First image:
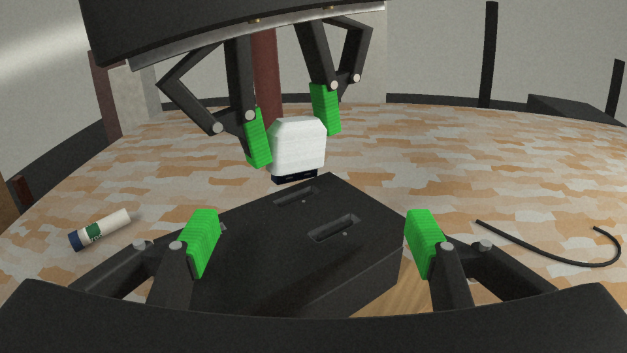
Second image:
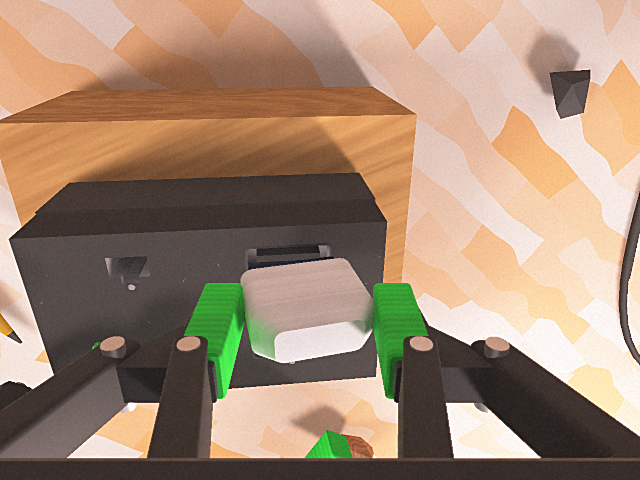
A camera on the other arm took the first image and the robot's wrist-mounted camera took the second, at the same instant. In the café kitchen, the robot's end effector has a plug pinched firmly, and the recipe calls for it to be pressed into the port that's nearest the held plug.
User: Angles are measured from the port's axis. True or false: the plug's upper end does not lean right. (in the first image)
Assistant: false
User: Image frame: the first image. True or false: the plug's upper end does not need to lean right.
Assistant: true
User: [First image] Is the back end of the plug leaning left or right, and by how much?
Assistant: Right, 8°
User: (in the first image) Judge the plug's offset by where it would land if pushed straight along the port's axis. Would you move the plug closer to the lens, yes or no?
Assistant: Yes
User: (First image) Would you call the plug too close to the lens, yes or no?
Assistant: No
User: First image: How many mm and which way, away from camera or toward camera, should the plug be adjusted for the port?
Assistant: 1 mm toward the camera.
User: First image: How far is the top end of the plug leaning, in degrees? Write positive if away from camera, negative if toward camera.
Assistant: +3°
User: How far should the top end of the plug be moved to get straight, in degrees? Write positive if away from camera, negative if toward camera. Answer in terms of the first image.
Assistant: -3°
